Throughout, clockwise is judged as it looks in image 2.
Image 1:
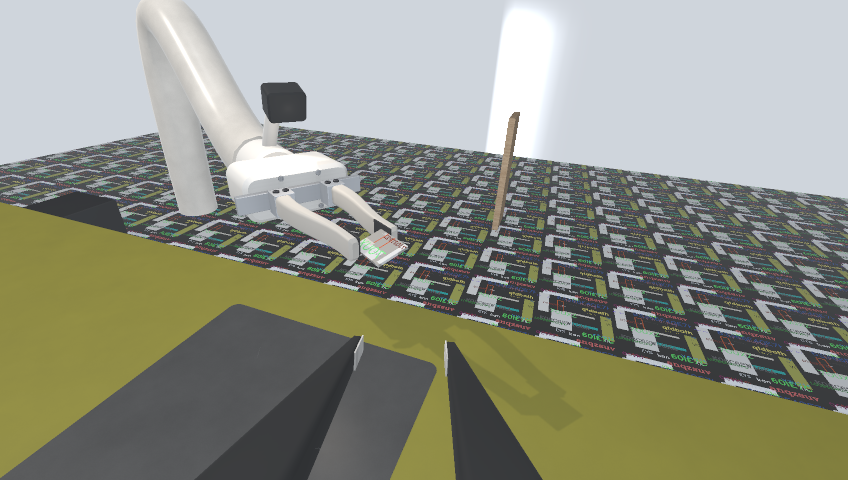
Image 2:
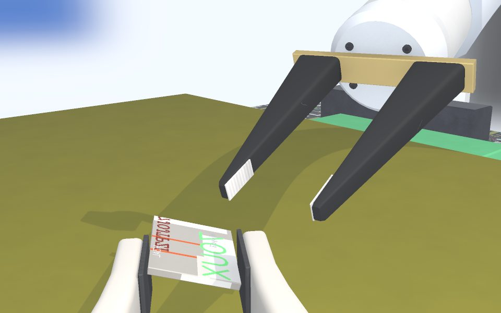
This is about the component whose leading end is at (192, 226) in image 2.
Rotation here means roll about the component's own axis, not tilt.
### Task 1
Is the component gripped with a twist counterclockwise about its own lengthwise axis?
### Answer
no

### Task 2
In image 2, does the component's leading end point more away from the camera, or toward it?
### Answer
away
